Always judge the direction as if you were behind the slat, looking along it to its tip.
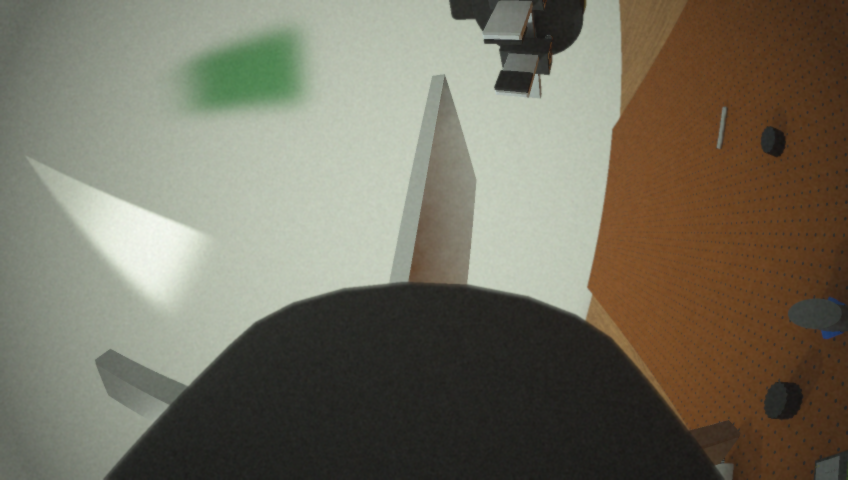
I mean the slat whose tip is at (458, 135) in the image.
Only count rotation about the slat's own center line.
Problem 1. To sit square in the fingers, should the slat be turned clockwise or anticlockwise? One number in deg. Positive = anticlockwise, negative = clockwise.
-20
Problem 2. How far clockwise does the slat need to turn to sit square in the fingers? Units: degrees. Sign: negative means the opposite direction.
+20
